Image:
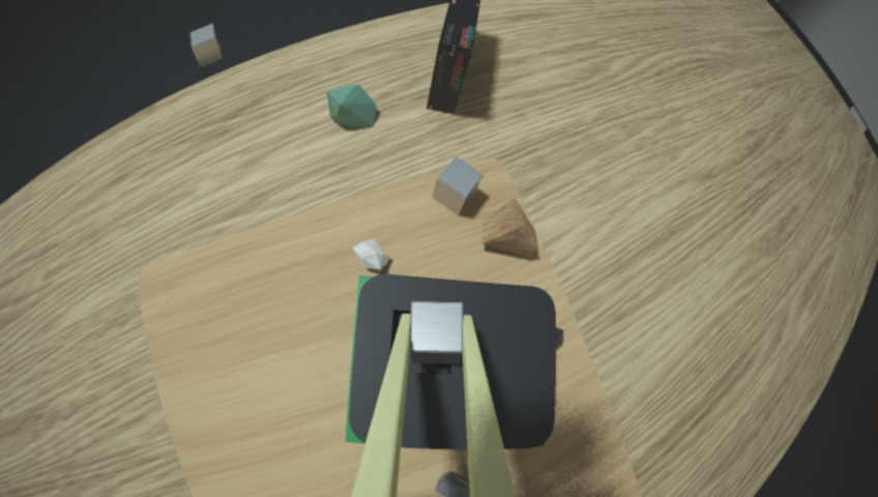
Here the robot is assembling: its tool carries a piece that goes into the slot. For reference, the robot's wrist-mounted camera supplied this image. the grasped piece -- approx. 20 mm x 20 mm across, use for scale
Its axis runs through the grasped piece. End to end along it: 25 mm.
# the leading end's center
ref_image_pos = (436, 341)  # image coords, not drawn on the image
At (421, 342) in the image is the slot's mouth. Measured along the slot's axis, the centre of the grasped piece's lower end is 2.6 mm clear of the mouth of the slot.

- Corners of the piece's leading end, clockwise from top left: (415, 320), (457, 321), (457, 362), (414, 361)
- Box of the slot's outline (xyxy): [388, 309, 453, 374]
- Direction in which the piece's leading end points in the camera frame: [-0.01, 0.45, 0.89]
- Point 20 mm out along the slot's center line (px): (426, 337)
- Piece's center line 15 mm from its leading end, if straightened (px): (441, 338)
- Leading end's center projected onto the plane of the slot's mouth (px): (435, 342)

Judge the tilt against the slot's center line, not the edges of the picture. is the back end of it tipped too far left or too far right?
left

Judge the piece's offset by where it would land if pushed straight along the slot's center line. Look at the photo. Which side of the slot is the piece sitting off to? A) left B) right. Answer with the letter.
B

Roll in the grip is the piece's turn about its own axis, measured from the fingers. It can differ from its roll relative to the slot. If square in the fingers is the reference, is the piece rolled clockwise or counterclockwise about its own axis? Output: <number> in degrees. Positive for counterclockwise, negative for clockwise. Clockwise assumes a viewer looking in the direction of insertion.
0

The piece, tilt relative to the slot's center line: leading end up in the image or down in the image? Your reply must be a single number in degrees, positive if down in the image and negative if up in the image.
8

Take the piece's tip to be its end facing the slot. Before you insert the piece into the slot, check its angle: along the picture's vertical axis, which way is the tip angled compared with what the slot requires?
Down
